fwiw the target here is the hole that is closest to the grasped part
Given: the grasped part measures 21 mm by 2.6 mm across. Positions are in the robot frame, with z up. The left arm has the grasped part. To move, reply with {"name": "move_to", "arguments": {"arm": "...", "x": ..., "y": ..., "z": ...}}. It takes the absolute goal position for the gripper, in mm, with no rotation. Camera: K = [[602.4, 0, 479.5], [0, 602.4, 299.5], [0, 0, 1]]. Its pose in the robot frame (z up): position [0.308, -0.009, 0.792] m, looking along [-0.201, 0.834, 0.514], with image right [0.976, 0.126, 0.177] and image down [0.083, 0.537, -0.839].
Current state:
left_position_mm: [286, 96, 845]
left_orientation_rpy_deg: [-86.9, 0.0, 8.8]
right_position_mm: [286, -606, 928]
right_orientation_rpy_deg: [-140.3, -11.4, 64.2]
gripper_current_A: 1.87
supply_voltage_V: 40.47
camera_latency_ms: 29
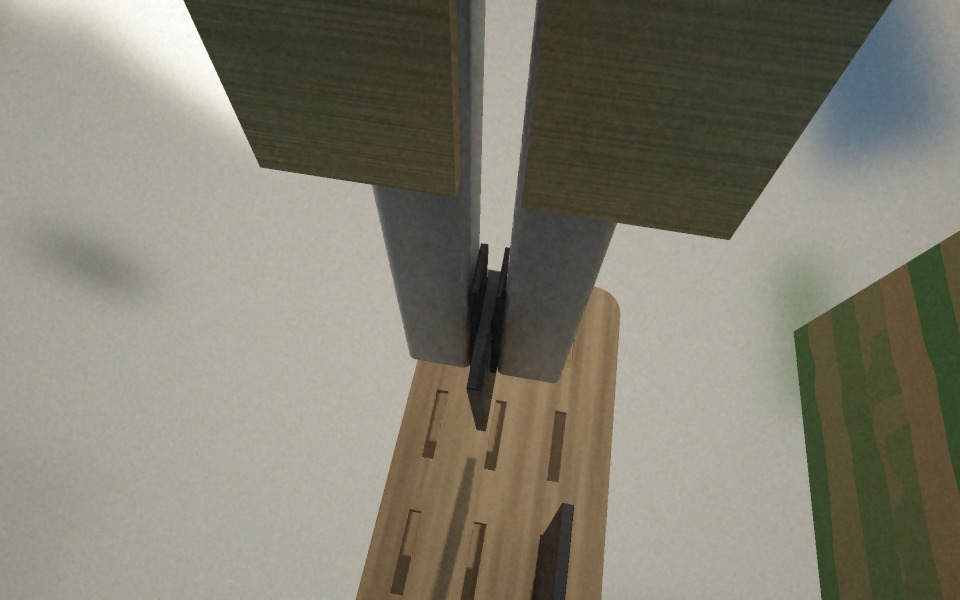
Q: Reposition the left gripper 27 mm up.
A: {"name": "move_to", "arguments": {"arm": "left", "x": 286, "y": 96, "z": 872}}
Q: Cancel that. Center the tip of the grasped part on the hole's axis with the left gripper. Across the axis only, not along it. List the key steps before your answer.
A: Now at [286, 96, 845]
Move by [4, 1, -4]
x: 286 + 4 = 290
y: 96 + 1 = 97
z: 845 - 4 = 841
Answer: {"name": "move_to", "arguments": {"arm": "left", "x": 290, "y": 97, "z": 841}}
